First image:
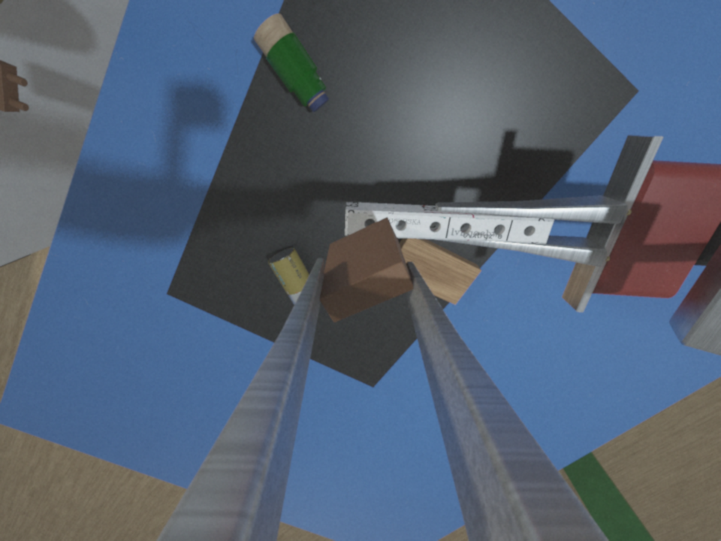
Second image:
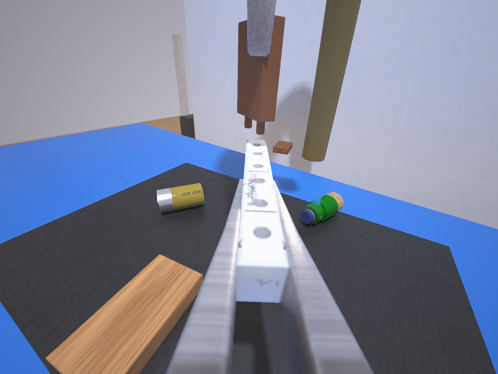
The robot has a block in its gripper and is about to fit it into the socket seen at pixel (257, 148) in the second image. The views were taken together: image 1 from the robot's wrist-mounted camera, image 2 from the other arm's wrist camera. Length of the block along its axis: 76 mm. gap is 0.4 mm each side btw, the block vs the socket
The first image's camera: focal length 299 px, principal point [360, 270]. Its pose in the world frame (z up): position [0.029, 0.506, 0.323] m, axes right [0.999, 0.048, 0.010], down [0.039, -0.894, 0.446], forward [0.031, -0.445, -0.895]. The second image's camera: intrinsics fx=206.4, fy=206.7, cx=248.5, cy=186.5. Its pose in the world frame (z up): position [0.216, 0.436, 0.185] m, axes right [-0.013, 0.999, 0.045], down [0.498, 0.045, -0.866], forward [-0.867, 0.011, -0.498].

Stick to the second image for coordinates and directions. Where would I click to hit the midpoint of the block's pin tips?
[253, 130]

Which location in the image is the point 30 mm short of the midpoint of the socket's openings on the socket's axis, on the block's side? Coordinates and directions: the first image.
[390, 240]

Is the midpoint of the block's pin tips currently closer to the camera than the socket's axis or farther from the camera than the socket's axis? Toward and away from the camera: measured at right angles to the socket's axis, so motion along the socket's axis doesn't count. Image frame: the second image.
Farther

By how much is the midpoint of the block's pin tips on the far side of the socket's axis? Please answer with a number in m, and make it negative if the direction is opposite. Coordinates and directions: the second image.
0.016

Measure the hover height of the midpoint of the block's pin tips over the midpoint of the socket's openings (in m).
0.011

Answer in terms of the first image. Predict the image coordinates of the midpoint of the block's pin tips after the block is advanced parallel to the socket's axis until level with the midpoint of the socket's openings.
[362, 228]

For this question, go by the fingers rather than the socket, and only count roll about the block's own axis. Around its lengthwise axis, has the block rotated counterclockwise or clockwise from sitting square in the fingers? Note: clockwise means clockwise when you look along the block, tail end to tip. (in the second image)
Counterclockwise

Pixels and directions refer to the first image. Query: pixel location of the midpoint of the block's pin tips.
[362, 233]

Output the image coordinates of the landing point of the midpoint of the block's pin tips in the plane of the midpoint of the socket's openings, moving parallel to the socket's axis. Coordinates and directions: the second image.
[253, 142]

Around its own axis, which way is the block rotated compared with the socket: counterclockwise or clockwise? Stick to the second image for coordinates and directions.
Counterclockwise

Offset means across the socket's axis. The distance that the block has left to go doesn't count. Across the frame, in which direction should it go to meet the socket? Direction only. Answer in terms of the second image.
right

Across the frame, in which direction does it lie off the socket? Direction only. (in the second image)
left

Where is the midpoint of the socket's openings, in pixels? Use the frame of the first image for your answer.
[385, 224]

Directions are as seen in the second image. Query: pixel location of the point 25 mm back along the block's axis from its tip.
[255, 99]

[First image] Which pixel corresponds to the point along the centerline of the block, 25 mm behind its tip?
[363, 248]

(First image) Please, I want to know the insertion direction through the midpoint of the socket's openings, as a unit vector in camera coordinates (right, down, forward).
[-0.01, -0.45, 0.89]
